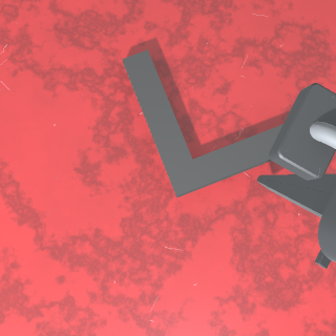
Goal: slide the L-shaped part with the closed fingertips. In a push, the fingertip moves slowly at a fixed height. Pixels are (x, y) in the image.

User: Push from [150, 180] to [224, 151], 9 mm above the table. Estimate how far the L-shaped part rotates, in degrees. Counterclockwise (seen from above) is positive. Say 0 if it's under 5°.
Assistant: 34

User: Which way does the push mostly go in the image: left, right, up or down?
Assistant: right
